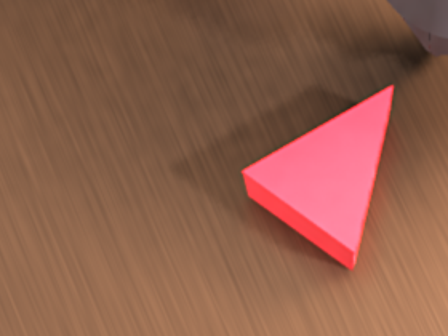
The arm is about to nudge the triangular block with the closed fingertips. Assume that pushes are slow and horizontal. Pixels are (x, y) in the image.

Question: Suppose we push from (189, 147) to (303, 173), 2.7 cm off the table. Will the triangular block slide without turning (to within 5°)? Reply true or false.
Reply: false
